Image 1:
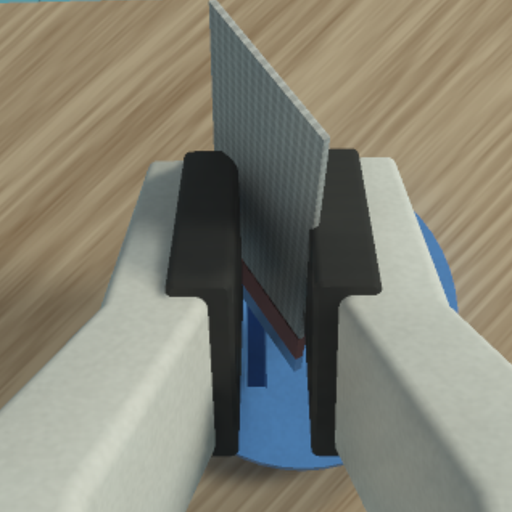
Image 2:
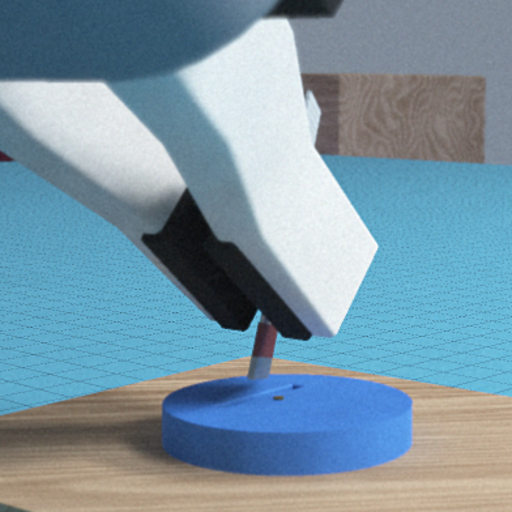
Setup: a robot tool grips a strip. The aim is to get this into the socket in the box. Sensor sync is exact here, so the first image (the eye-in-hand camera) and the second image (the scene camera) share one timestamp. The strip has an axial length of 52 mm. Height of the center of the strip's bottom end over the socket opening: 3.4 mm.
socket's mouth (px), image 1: (255, 309)
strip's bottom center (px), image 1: (257, 312)
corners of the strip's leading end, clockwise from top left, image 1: (216, 260), (223, 256), (301, 367), (294, 372)
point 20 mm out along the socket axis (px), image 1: (251, 276)
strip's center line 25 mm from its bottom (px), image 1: (261, 216)
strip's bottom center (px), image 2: (258, 378)
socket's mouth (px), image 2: (260, 395)
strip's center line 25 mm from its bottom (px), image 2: (285, 243)
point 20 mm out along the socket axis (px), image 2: (260, 286)
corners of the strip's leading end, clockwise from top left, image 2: (246, 378), (262, 377), (268, 378), (253, 380)
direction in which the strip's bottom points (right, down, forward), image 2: [-0.19, 0.98, -0.11]
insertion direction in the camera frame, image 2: [-0.01, 1.00, 0.09]
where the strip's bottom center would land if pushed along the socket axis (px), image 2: (257, 397)
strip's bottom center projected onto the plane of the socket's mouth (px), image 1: (257, 317)
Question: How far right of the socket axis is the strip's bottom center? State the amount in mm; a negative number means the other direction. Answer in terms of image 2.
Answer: 0
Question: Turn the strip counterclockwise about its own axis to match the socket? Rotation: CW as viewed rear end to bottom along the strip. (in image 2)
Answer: no
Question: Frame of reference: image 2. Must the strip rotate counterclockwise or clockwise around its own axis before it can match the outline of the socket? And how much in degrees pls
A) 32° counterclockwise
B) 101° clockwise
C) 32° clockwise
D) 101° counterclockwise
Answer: C
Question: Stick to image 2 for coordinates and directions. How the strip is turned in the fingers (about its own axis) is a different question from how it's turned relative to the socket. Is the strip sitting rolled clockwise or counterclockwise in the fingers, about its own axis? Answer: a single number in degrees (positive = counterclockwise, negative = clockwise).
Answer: +32
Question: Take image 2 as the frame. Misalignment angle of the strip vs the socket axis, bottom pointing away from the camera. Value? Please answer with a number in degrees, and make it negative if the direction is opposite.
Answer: -10
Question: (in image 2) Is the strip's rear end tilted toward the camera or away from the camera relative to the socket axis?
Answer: away
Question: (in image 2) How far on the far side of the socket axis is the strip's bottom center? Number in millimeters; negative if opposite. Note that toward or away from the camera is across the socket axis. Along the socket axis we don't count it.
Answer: -1
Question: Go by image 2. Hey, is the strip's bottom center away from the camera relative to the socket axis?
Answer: no
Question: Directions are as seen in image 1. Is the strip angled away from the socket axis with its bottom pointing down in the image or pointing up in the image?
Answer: down
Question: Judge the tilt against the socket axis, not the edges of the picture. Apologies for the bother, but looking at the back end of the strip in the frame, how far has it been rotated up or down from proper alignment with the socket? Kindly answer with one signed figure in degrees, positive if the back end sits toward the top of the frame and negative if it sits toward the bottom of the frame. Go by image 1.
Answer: +15°
